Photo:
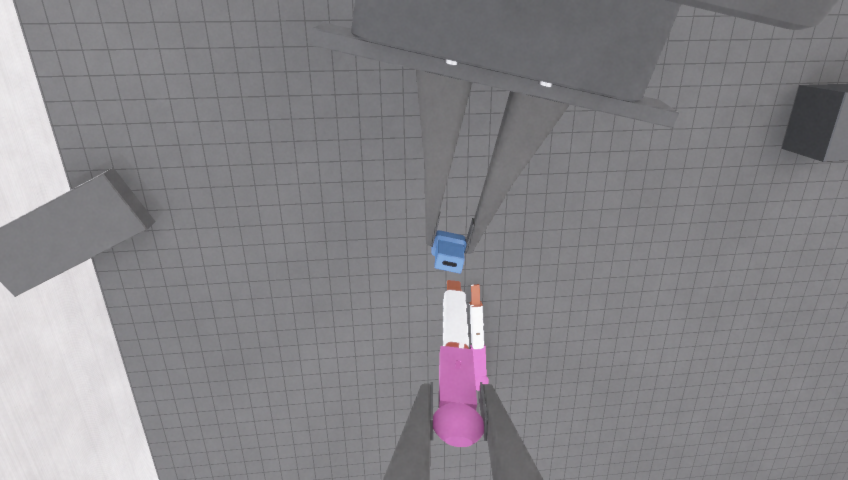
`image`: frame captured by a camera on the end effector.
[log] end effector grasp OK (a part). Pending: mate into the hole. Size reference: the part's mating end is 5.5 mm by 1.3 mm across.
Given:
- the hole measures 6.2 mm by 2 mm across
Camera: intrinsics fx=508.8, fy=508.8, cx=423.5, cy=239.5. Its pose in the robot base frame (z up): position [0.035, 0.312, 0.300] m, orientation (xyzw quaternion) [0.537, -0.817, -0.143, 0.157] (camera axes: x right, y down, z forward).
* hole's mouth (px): [449, 263]
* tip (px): [453, 282]
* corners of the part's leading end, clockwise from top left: [447, 279], [460, 281], [460, 284], [446, 282]
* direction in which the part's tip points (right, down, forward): [0.04, -0.38, 0.92]
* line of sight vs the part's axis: 27°
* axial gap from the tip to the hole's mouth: 11.8 mm
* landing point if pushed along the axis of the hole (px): [452, 268]

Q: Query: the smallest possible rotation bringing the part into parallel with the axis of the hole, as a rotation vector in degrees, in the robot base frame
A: [1, 0, 0]

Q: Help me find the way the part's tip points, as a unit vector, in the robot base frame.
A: [-0.07, -0.12, -0.99]

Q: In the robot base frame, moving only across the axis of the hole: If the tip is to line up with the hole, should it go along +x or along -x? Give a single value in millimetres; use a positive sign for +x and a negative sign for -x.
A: 2.6

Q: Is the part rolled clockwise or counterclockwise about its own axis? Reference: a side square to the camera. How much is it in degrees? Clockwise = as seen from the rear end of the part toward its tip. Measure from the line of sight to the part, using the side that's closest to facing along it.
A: clockwise, 9°

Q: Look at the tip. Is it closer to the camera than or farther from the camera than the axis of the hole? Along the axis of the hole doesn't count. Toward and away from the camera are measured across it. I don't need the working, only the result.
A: farther

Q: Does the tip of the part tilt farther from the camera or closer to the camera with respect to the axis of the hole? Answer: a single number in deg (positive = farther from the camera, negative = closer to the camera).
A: -1

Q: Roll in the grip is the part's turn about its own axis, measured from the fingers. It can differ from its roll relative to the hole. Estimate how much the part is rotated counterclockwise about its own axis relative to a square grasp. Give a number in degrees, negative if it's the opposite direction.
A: -7

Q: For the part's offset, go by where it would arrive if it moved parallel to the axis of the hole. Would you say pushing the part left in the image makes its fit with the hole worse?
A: No

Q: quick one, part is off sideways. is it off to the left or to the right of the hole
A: to the right

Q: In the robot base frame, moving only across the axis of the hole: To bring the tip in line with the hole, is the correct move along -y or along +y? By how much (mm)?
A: +y, 0.4 mm

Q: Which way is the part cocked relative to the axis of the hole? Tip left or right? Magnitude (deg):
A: right, 1°
